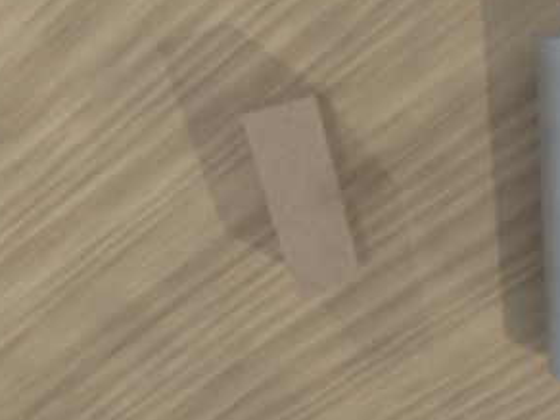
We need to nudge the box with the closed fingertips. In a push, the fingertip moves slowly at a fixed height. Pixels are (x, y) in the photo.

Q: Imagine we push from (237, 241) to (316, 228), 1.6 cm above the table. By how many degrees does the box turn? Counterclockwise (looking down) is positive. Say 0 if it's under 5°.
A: 32
